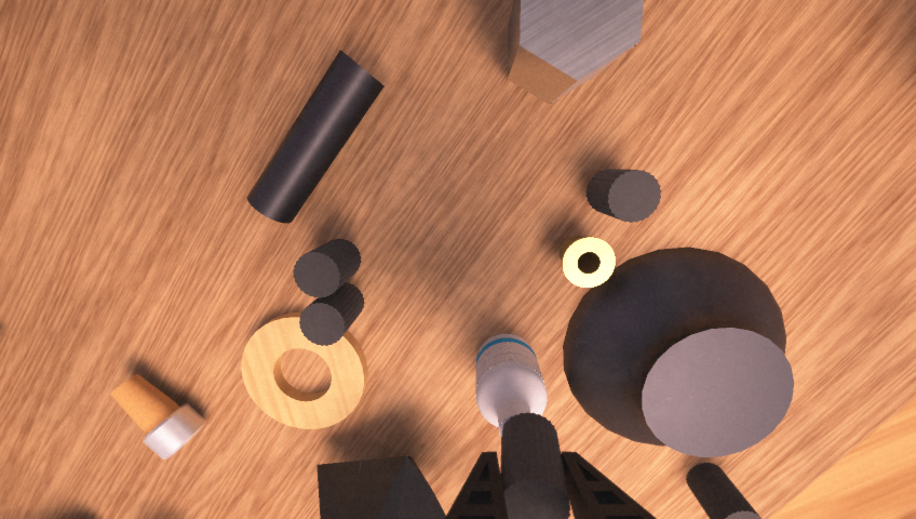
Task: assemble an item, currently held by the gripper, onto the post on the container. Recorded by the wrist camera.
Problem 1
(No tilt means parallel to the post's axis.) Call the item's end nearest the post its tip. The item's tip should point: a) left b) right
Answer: a

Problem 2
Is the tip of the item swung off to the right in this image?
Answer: Yes.

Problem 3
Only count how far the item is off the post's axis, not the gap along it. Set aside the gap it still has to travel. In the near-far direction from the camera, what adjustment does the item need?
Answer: Move it farther from the camera.

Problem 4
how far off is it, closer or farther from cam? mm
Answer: closer, 2.1 mm

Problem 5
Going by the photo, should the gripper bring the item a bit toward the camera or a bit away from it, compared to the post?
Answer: A bit away from the camera, 2.1 mm.

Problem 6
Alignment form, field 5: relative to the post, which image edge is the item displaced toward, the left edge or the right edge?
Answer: Right edge

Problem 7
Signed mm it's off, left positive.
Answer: -3.5 mm
